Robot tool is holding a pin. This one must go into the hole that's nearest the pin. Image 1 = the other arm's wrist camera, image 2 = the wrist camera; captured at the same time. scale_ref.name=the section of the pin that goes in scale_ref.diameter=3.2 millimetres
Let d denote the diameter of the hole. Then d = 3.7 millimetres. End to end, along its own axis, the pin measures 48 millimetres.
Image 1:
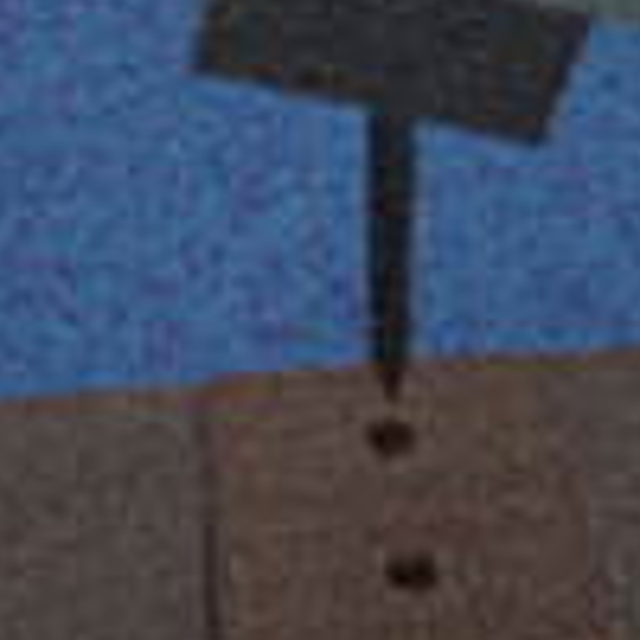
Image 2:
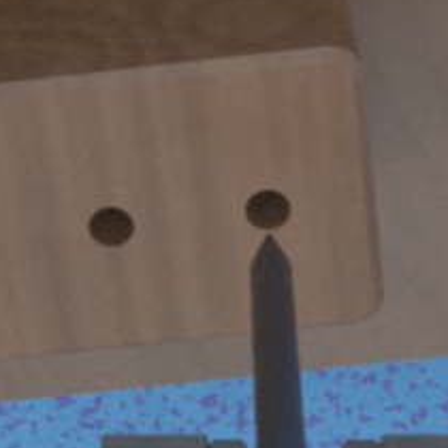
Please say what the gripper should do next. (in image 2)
It's lined up and straight, so guide it straight in.
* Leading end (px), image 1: (390, 400)
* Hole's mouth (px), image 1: (390, 438)
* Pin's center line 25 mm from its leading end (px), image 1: (390, 129)
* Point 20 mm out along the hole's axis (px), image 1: (389, 228)
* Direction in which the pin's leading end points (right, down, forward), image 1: [-0.02, 0.71, 0.71]
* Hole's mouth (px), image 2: (267, 210)
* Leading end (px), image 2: (268, 235)
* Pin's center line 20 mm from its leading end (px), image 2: (278, 400)
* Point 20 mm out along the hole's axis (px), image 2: (278, 363)
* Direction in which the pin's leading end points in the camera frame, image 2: [0.00, -0.40, 0.92]
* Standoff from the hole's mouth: 4 mm
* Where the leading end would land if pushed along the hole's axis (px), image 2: (267, 210)
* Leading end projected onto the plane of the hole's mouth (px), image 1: (390, 438)
